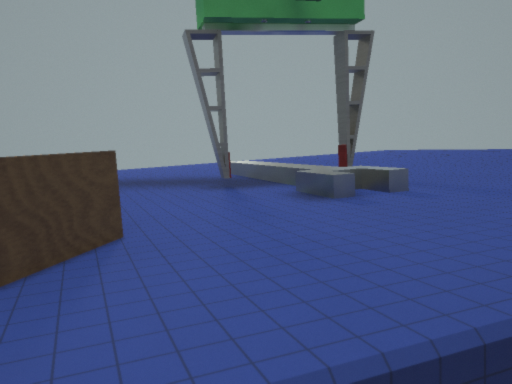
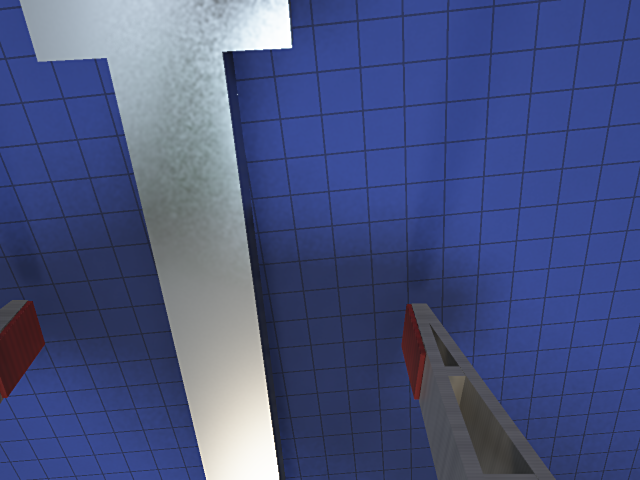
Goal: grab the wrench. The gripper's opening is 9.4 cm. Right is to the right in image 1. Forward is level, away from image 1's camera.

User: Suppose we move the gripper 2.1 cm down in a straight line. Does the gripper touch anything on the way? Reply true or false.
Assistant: true
